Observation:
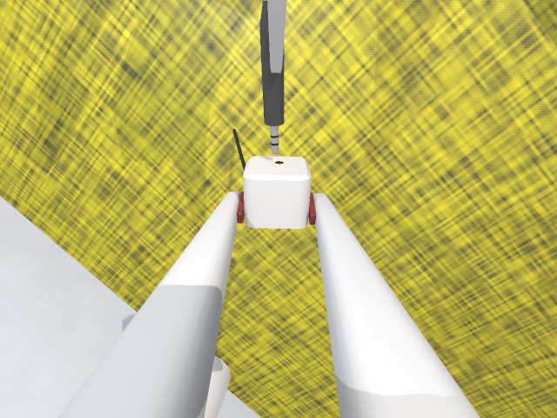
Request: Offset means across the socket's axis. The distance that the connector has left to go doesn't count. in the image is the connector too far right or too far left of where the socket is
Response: too far left

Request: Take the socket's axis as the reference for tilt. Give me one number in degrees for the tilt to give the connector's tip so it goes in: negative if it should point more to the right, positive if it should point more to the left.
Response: +2.1°

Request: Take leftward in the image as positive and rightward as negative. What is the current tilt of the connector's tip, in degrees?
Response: -2.1°

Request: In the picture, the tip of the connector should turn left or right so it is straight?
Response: left

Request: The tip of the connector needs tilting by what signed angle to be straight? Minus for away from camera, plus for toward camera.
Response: +11.5°

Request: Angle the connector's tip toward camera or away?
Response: toward
